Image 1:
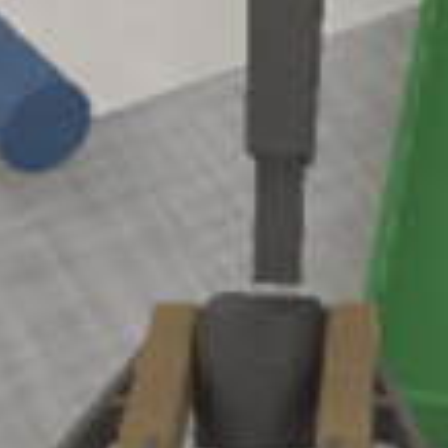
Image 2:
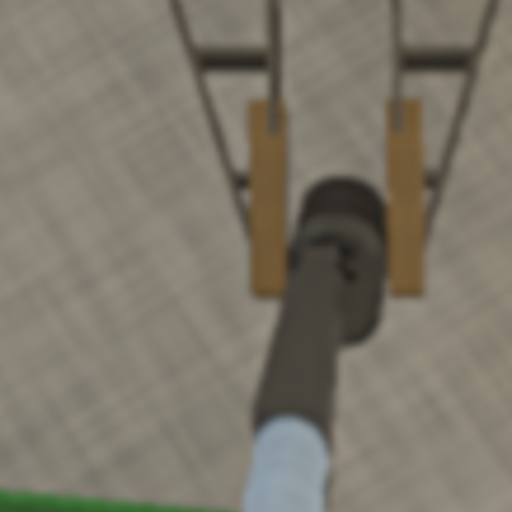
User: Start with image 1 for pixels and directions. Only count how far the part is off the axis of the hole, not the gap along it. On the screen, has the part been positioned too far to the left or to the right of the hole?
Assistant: It has been positioned too far to the right.
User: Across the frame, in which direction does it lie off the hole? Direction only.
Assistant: right
